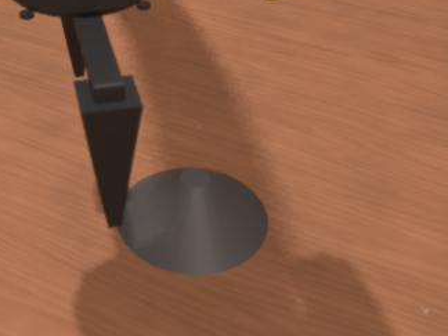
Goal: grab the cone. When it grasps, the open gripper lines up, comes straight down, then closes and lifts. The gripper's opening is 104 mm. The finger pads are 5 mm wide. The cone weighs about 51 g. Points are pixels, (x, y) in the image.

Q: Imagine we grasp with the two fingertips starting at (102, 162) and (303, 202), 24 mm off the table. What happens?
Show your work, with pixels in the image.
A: Way in: clear.
The fingers overlap it by 3 mm from their tips.
They meet a corner or a slope.
That's too steep for friction to hold.
Answer: It slips out of the fingers as they lift.
